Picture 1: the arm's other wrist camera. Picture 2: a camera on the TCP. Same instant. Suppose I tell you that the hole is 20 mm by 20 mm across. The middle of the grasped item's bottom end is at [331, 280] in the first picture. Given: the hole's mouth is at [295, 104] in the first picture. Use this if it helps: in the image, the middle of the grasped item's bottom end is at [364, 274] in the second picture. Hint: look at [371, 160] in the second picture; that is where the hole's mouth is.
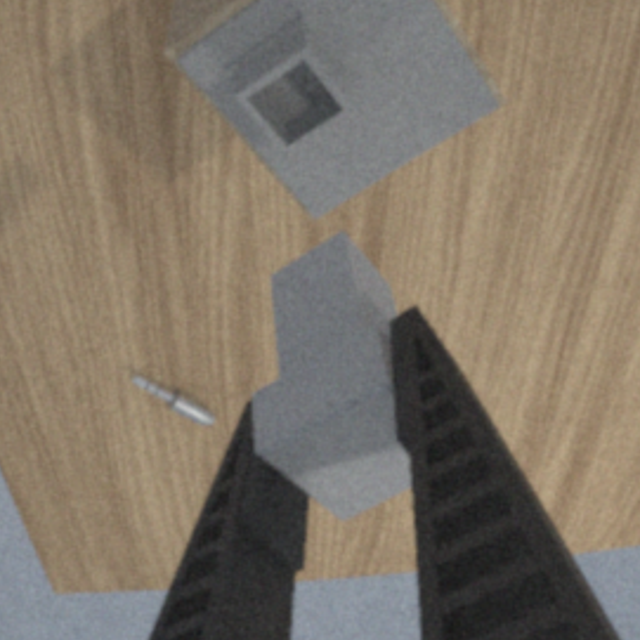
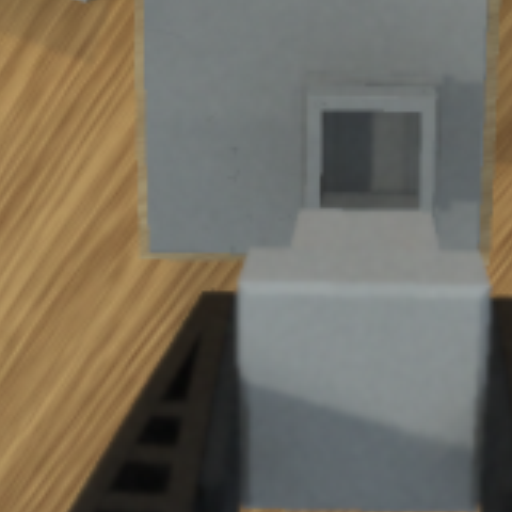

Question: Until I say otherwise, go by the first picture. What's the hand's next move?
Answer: Shift the grasped item 1.0 mm to the left. Then slide it straight in.
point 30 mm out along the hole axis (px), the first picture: [304, 153]
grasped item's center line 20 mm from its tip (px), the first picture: [343, 346]
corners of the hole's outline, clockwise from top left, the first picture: [246, 98], [304, 59], [343, 110], [287, 147]
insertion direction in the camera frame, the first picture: [-0.12, -0.70, 0.70]
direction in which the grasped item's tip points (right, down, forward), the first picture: [-0.12, -0.70, 0.70]
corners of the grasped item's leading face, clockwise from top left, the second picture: [299, 209], [431, 212], [427, 337], [299, 334]
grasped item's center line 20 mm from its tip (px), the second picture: [363, 319]
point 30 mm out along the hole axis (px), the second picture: [371, 191]
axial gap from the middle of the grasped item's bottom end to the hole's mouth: 84.9 mm
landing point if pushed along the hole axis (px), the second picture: [366, 158]
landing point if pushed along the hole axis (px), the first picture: [298, 103]
